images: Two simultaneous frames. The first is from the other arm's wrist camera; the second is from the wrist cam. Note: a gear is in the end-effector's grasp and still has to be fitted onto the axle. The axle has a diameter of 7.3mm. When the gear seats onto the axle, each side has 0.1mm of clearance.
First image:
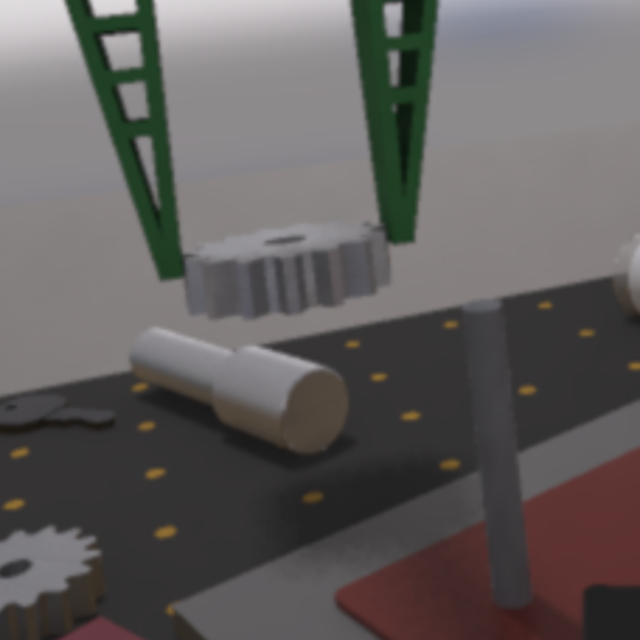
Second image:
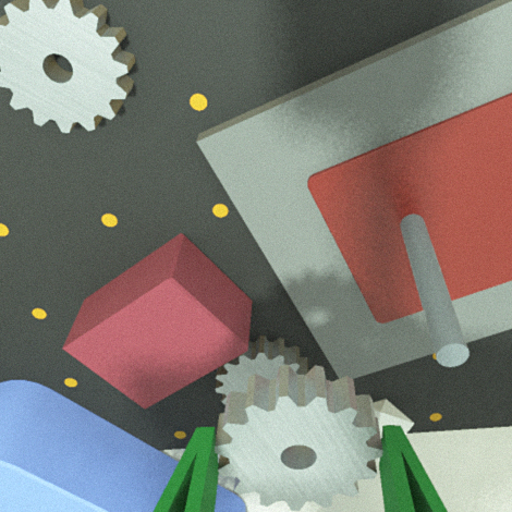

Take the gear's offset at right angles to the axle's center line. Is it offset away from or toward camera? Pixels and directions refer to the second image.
Away
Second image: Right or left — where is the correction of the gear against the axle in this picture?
Right
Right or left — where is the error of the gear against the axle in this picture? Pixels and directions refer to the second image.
Left
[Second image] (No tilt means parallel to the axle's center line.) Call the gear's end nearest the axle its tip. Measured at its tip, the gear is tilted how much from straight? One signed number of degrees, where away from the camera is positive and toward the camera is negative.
+4°
